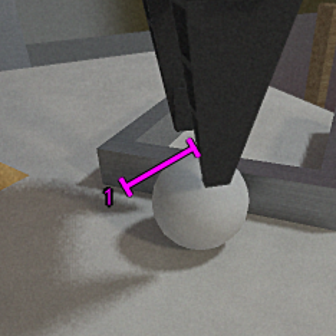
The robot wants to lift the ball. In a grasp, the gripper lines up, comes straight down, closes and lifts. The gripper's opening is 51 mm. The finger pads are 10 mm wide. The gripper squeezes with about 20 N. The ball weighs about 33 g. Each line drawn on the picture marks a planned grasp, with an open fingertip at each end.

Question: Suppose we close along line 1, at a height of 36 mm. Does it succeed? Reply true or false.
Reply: false
